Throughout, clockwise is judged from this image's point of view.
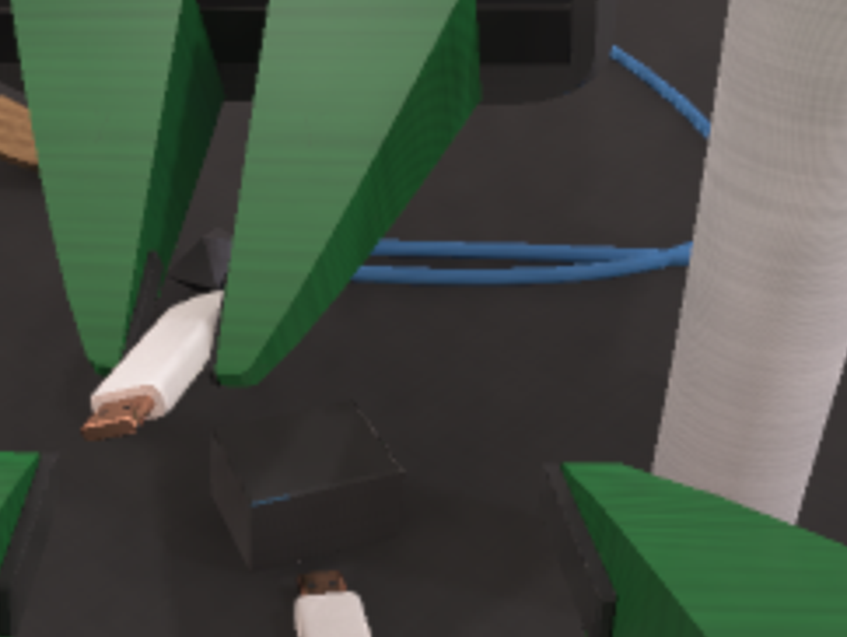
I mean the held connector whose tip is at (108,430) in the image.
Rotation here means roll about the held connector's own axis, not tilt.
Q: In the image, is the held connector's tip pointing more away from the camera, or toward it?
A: Toward

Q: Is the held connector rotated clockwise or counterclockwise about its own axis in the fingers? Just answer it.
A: Counterclockwise
